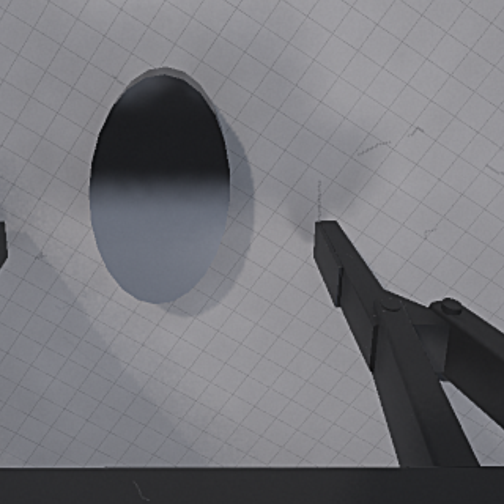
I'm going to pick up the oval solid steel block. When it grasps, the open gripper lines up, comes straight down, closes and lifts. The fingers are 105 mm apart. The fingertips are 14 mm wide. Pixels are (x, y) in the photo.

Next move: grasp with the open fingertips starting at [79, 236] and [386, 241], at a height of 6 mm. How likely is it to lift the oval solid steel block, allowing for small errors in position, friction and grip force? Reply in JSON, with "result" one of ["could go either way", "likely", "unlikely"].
{"result": "could go either way"}
